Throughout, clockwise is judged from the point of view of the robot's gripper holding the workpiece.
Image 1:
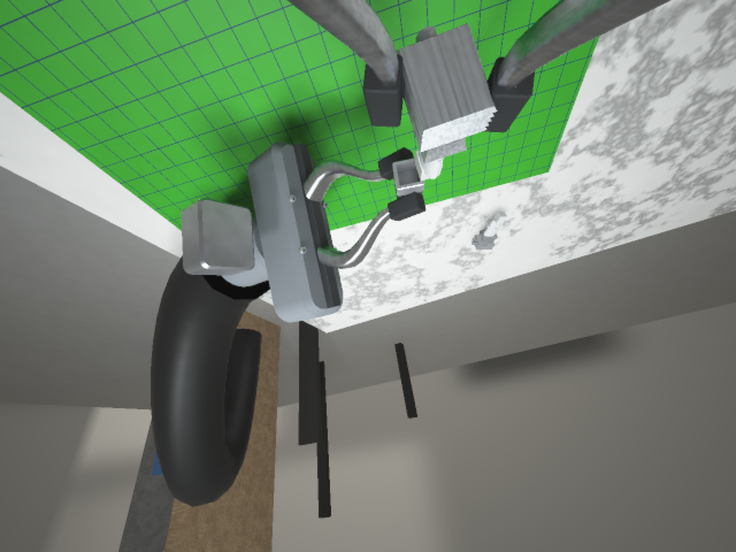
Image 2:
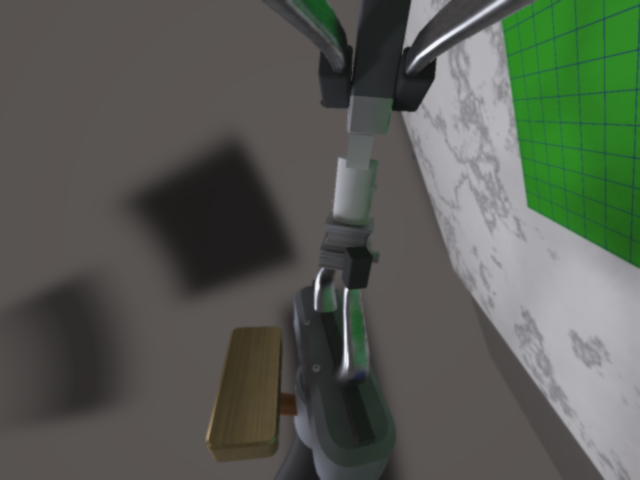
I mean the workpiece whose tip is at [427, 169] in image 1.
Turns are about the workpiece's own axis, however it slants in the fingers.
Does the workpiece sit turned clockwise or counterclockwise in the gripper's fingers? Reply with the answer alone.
counterclockwise
